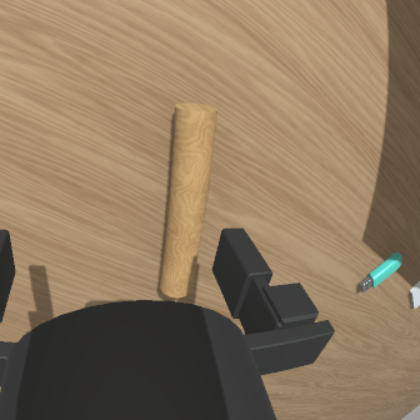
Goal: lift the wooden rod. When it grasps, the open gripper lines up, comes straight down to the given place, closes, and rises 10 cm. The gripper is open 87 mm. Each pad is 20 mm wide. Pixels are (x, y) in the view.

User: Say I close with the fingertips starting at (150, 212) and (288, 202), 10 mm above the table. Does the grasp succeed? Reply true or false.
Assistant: true
